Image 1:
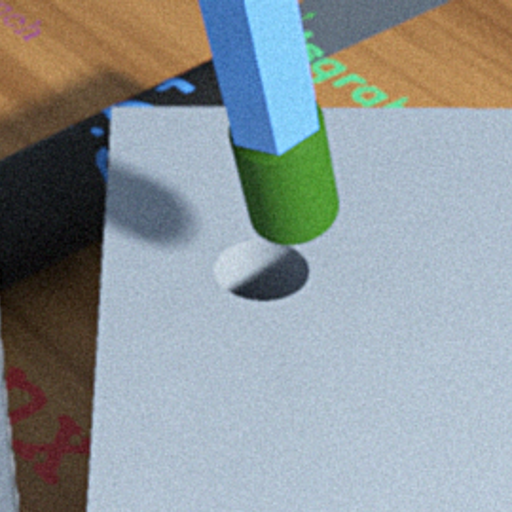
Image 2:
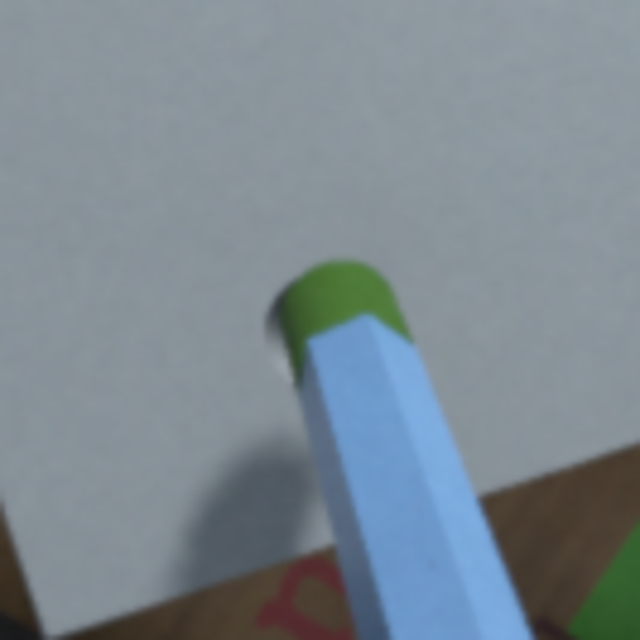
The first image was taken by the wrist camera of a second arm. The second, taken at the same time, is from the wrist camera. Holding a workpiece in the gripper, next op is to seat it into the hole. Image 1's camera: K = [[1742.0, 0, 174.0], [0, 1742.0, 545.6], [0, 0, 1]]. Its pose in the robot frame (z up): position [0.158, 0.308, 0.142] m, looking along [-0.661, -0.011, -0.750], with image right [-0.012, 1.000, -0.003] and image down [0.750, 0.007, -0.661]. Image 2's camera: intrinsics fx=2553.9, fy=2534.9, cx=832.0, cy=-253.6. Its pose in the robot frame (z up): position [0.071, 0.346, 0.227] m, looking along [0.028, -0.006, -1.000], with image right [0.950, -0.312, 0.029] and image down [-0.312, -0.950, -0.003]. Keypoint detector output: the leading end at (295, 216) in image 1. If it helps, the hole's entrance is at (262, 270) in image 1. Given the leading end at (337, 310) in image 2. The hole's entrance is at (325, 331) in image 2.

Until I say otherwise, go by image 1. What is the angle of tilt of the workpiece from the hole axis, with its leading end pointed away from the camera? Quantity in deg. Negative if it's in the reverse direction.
+13
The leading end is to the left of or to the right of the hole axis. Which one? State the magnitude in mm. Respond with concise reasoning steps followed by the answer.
Leading end at (295, 216), hole at (262, 270)
Gap along the axis ≈ 9.2 mm
Pushed straight in, it lands at (290, 293)
Its miss has a component of 29.7 px to the right
Scale that way ≈ 10.38 px/mm
Offset = 29.7 / 10.38 = 2.9 mm
Final answer: Right, 2.9 mm
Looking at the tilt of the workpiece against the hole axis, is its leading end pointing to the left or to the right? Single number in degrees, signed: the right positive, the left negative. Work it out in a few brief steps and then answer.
Leading end at (295, 216)
20 mm back along its center line: (261, 60)
If it were straight, that would be at (307, 23)
The difference has a component of 43.5 px to the left
At about 12.12 px/mm, that's 43.5 / 12.12 = 3.6 mm
Its back end leans asin(3.6 / 20) = 10° that way, so its leading end points to the right
Final answer: +10
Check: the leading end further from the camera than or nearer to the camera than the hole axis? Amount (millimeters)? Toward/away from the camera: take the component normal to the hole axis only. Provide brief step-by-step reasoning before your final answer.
Image 1: leading end at (295, 216), hole at (262, 270)
Image 2: leading end at (337, 310), hole at (325, 331)
Let g be the gap along the axis, d the offset away from image 1's camera, and s the offset to the right in image 1
s ≈ 2.9 mm
In image 1 it looks 5.0 mm out along the axis: 0.77 g + 0.64 d - 0.01 s = 5.0
In image 2 it looks -0.2 mm across the axis (right is positive): -0.62 d - 0.78 s = -0.2
Solving: g = 9.3 mm, d = -3.3 mm
Final answer: Nearer, 3.3 mm
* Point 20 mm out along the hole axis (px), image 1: (270, 93)
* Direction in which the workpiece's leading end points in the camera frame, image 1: [0.20, 0.48, 0.86]
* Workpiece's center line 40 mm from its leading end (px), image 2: (410, 537)
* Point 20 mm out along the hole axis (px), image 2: (275, 398)
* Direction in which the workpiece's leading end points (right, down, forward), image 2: [-0.29, -0.11, 0.95]
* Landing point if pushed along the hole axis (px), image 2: (357, 284)
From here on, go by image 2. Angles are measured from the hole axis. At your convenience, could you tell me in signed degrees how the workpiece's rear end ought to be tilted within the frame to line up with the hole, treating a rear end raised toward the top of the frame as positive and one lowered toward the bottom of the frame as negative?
+7°
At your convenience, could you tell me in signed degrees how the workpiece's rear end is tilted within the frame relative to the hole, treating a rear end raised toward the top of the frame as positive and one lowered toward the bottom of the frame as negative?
-7°
